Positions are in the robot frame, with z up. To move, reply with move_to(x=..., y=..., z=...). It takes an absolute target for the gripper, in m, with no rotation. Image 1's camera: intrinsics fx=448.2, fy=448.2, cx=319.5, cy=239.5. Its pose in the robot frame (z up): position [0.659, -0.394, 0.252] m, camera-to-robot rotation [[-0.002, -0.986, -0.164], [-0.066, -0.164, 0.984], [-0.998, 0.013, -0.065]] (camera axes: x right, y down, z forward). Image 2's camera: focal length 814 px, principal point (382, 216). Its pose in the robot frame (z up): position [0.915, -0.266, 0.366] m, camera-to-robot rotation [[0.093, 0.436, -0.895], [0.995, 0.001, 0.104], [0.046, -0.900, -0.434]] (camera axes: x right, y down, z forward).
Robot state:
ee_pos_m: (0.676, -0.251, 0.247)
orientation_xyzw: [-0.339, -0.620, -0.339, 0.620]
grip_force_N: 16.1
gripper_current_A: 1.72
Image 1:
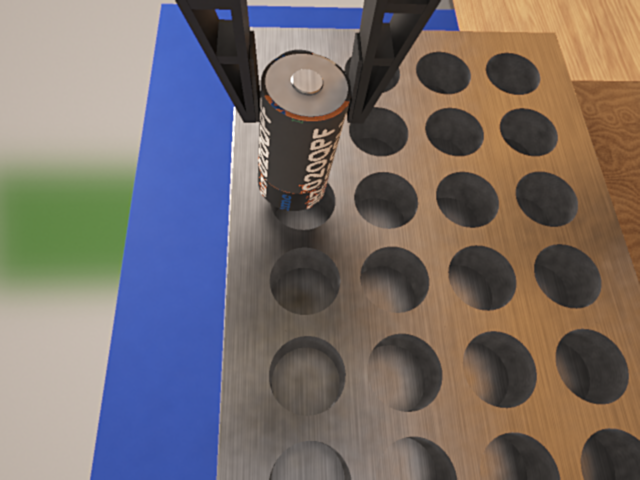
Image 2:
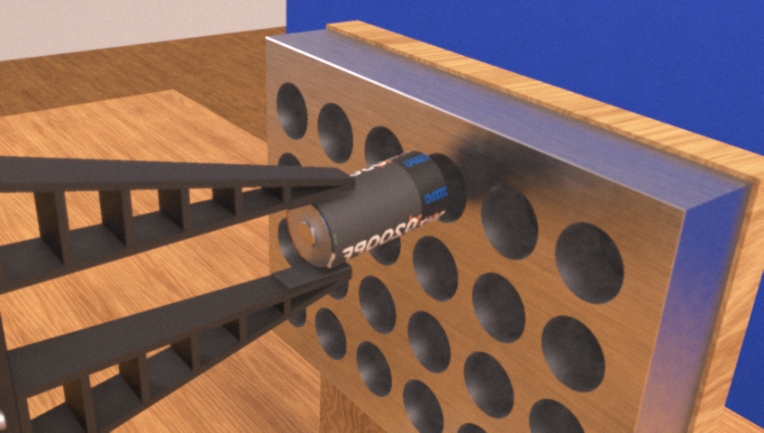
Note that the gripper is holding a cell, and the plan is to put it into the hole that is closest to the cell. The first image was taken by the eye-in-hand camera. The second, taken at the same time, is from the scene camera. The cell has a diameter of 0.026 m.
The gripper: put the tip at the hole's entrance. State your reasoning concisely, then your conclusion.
Now at (0.676, -0.251, 0.247)
Move by (-0.008, 0.008, -0.004)
x: 0.676 - 0.008 = 0.668
y: -0.251 + 0.008 = -0.243
z: 0.247 - 0.004 = 0.243
So: move_to(x=0.668, y=-0.243, z=0.243)
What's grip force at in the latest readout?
16.1 N
